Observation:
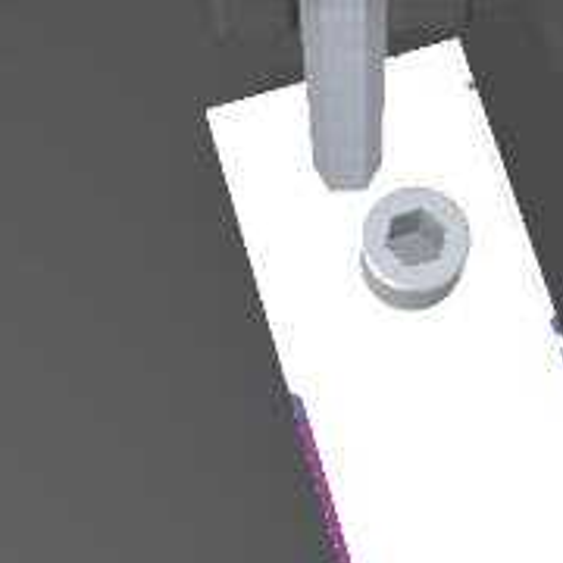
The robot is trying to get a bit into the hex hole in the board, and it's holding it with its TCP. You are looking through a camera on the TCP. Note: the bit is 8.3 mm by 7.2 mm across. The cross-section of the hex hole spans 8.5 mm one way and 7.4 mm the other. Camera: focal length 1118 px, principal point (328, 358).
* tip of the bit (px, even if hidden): (347, 167)
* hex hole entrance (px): (415, 237)
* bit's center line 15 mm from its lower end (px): (345, 93)
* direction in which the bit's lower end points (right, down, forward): [0.03, 0.37, 0.93]
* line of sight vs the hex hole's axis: 18°
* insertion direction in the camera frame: [0.02, 0.20, 0.98]
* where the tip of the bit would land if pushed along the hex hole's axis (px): (347, 211)

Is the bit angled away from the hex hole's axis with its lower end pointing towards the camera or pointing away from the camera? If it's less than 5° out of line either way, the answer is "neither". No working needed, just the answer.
towards

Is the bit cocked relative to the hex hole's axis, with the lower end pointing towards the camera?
yes

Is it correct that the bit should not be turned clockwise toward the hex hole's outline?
Yes

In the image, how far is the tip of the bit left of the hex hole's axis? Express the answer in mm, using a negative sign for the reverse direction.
9

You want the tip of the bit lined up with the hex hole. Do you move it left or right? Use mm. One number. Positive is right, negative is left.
9

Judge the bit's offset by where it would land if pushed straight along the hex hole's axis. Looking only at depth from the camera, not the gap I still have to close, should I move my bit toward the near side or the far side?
Toward the near side.

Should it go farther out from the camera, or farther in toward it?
Farther in toward the camera, 3 mm.
